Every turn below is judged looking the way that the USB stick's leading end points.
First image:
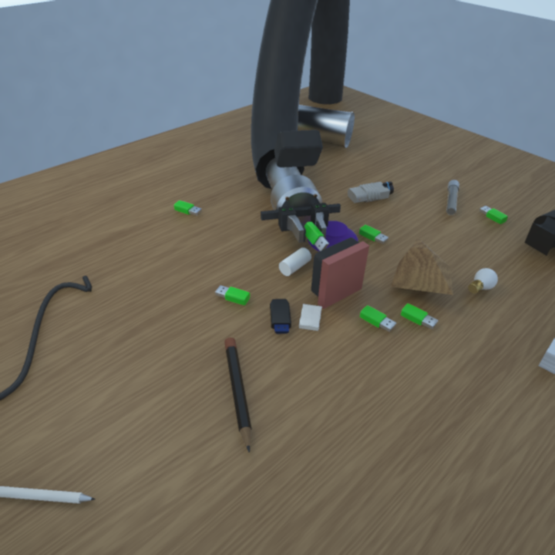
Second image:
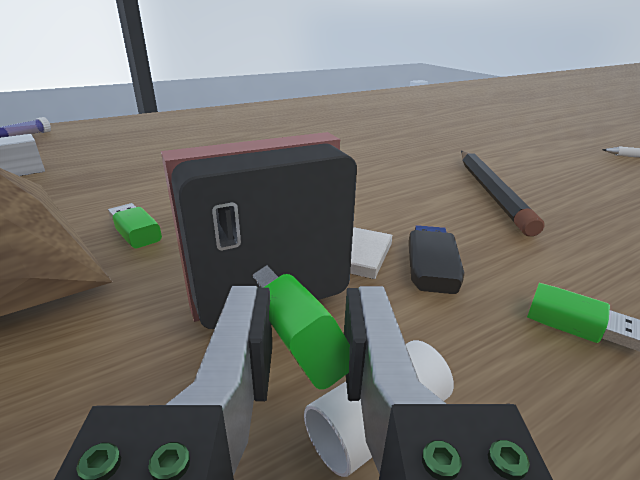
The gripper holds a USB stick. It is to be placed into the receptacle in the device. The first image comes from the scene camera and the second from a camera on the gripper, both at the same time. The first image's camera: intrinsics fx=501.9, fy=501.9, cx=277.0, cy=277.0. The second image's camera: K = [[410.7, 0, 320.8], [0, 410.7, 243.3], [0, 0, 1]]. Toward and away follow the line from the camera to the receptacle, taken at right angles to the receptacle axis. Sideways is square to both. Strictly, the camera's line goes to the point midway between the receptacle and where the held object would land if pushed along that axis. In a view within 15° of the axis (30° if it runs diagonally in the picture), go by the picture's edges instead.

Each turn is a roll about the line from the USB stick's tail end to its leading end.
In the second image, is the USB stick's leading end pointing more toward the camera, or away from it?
away
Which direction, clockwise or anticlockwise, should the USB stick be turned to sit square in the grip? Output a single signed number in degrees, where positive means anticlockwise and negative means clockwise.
-29
